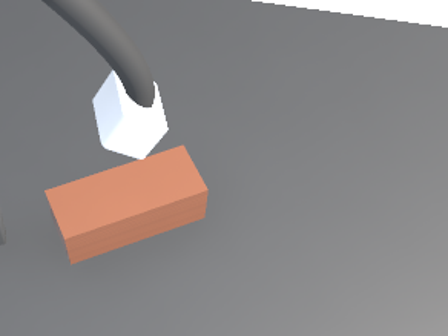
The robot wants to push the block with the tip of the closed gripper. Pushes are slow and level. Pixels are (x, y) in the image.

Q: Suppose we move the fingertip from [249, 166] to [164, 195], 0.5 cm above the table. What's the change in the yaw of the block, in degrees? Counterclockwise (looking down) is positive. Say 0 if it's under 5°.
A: 0
